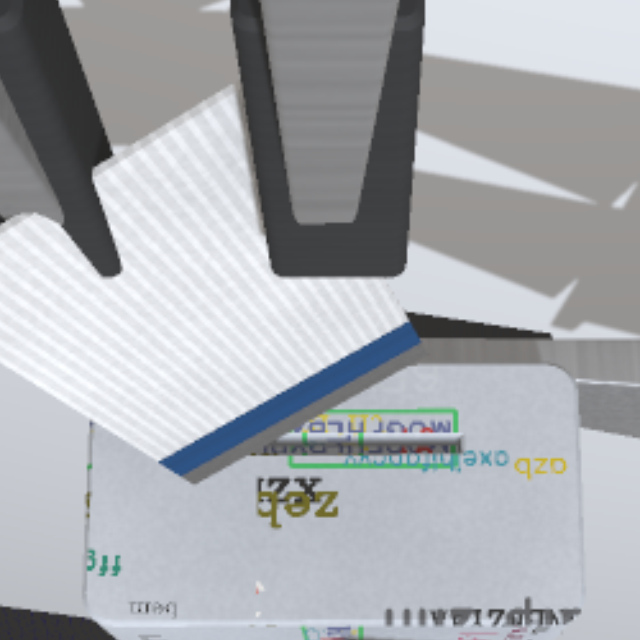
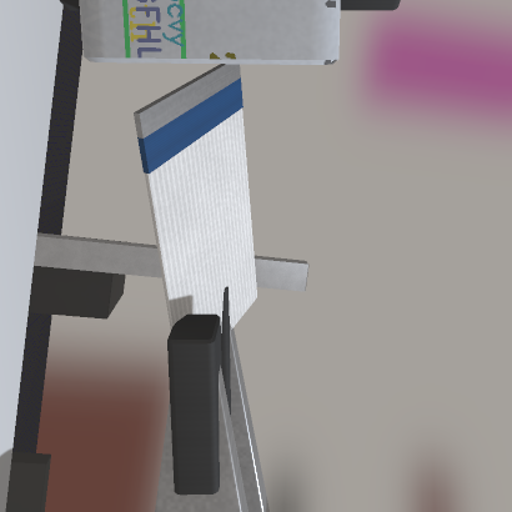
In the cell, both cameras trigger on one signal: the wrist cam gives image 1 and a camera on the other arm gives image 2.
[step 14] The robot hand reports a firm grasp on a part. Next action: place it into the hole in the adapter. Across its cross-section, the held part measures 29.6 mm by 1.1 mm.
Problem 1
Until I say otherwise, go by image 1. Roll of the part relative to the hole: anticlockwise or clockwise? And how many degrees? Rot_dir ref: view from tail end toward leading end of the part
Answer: 25.4 deg anticlockwise

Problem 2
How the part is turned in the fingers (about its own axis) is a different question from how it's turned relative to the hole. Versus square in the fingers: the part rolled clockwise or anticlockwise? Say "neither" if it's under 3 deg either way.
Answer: Anticlockwise

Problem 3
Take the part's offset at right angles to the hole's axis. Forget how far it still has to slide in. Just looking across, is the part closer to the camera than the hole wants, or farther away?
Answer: farther away

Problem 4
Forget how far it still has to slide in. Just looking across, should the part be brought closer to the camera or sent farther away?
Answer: closer

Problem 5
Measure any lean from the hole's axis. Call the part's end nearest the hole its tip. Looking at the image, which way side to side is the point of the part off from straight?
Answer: Right

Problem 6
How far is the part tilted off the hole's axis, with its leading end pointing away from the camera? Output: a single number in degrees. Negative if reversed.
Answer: 1.0
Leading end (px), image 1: (307, 416)
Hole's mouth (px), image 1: (326, 444)
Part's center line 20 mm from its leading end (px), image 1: (248, 358)
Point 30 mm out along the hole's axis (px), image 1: (317, 341)
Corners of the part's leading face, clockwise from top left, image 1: (191, 476), (422, 347), (427, 355), (195, 484)
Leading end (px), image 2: (192, 81)
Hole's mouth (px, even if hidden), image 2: (198, 51)
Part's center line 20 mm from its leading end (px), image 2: (204, 186)
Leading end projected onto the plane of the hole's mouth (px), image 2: (191, 50)
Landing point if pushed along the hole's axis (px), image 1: (309, 431)

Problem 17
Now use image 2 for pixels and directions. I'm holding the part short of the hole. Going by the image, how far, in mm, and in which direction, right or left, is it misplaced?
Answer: 1.2 mm, left

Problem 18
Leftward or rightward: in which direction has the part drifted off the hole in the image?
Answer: Leftward
